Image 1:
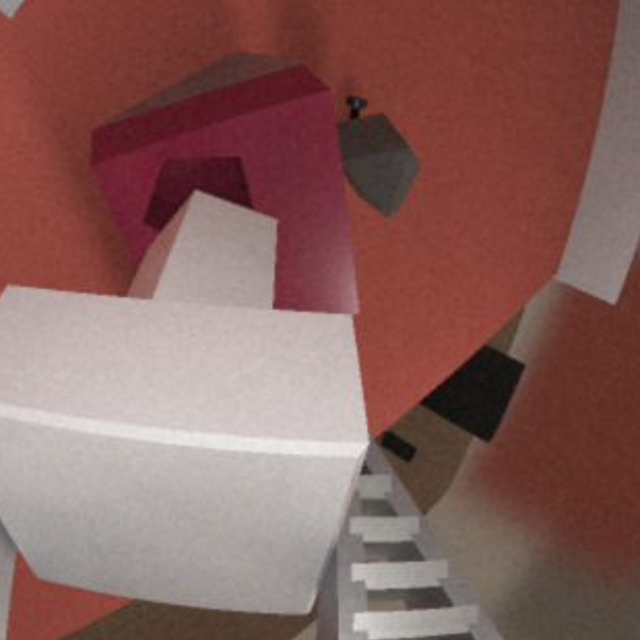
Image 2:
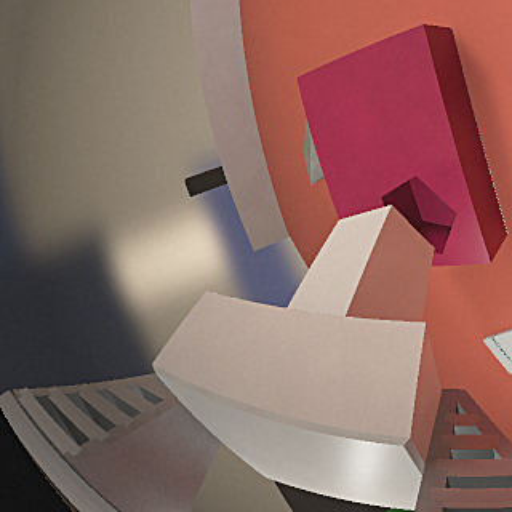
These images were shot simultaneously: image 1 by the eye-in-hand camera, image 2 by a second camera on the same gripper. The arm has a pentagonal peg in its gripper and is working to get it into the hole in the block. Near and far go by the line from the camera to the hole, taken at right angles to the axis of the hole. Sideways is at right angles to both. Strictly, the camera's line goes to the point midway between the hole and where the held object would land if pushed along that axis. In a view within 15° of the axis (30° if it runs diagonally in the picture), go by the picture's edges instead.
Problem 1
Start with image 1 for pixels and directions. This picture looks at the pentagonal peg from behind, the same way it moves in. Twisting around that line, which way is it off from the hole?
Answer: Clockwise.
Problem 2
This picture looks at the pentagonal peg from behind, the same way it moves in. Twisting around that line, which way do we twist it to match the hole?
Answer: Counterclockwise.
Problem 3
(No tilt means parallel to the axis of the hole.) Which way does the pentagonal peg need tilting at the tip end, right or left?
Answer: Left
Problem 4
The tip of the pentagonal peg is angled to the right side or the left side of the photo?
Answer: It is angled to the right side.
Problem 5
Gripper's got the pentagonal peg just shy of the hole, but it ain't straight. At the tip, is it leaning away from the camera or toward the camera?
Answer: Away
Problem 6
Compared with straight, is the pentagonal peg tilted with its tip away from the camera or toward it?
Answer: It's tilted with its tip away from the camera.
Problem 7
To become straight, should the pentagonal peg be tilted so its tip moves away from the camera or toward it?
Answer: It should be tilted so its tip moves toward the camera.
